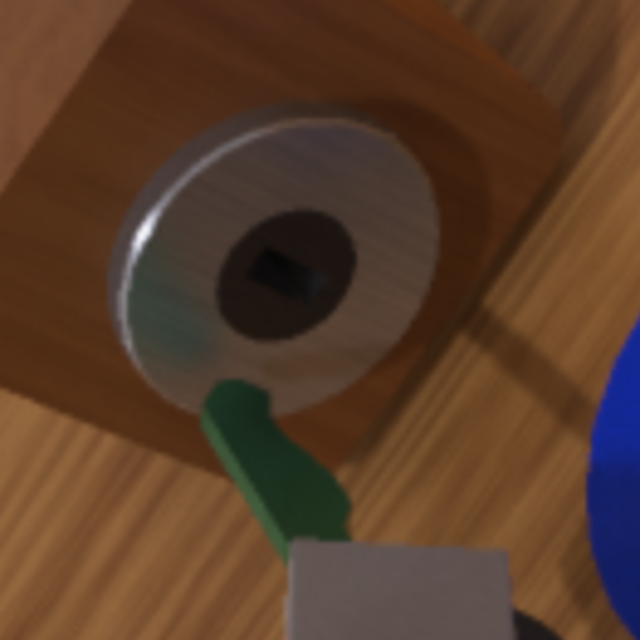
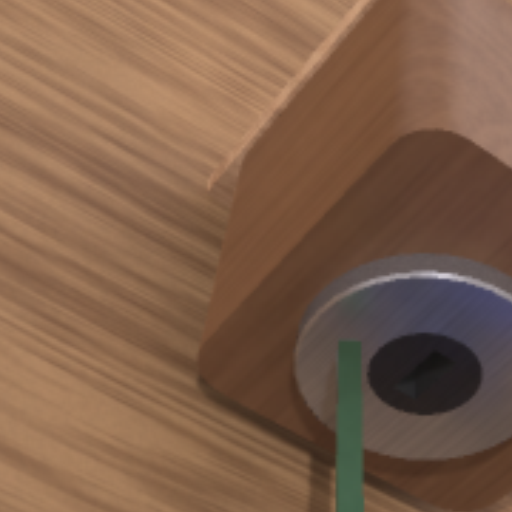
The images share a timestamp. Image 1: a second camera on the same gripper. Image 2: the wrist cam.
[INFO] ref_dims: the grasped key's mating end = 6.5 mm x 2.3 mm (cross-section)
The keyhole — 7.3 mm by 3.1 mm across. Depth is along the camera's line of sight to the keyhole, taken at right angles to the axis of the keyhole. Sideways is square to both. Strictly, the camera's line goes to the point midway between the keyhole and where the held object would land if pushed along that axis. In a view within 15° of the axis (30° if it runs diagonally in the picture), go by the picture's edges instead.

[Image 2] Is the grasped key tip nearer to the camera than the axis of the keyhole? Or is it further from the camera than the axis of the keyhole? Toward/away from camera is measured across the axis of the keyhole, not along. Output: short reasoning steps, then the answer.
Image 2: leading end at [348, 347], keyhole at [424, 375]
Image 1: leading end at [228, 391], keyhole at [286, 276]
Let g be the gap along the axis, d the offset away from image 2's camera, and s the offset to the right in image 2
s ≈ -8.2 mm
In image 2 it looks -2.7 mm out along the axis: 0.7 g + 0.71 d + 0.03 s = -2.7
In image 1 it looks -9.6 mm across the axis (right is positive): 0.82 d + 0.57 s = -9.6
Solving: g = 2.6 mm, d = -6.0 mm
Answer: Nearer

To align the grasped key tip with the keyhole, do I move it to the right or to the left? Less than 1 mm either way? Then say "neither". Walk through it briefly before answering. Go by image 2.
Leading end at [348, 347], keyhole at [424, 375]
Gap along the axis ≈ 2.7 mm
Pushed straight in, it lands at [350, 330]
Its miss has a component of 76.8 px to the left
Scale that way ≈ 9.37 px/mm
Offset = 76.8 / 9.37 = 8.2 mm
Answer: Right

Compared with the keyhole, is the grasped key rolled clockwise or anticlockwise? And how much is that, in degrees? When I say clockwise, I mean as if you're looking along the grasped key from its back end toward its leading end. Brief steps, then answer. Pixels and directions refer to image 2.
Across its leading end, its midline runs from [337, 347] to [359, 347]
Matched to the keyhole, that would run from [339, 342] to [357, 352]
So it's rolled about 35° anticlockwise
Answer: 35 degrees anticlockwise

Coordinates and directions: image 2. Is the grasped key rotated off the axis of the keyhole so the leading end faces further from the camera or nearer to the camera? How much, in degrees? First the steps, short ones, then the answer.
Leading end at [348, 347]
20 mm back along its center line: [349, 485]
If it were straight, that would be at [335, 495]
The difference has a component of 10.5 px nearer to the camera
At about 6.95 px/mm, that's 10.5 / 6.95 = 1.5 mm
Its back end leans asin(1.5 / 20) = 4° that way, so its leading end points further from the camera
Answer: 4 degrees further

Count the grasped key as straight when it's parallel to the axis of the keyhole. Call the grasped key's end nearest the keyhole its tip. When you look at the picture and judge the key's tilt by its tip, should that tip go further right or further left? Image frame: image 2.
The tip should go further right.

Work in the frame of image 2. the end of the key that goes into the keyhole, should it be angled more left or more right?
right

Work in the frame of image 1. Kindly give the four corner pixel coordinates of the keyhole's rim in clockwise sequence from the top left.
[264, 245], [329, 276], [308, 306], [243, 276]

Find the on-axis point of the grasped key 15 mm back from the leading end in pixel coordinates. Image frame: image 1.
[290, 489]

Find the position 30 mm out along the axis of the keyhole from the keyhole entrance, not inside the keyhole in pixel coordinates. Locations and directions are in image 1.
[457, 484]

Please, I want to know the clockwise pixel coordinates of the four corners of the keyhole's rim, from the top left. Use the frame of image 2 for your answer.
[393, 387], [434, 349], [457, 362], [415, 399]

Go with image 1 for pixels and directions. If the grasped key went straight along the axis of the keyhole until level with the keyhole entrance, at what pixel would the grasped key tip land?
[215, 374]

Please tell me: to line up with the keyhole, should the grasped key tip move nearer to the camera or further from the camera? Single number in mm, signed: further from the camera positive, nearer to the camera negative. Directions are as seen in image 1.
-3.7

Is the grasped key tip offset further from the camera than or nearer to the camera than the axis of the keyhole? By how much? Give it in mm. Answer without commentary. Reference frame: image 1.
3.7 mm further
